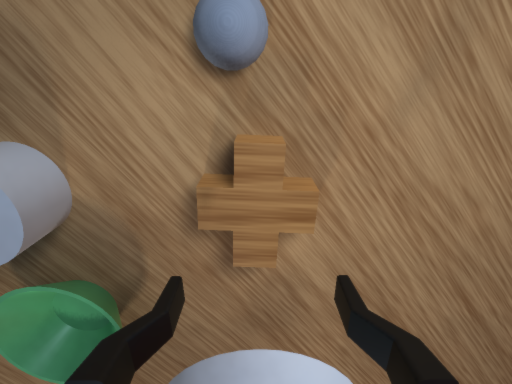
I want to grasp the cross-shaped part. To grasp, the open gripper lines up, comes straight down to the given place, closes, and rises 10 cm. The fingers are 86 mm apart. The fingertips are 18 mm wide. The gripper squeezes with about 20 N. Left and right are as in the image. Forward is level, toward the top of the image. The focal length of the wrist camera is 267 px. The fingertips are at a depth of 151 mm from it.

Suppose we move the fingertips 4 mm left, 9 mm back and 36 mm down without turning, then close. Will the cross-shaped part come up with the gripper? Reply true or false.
true
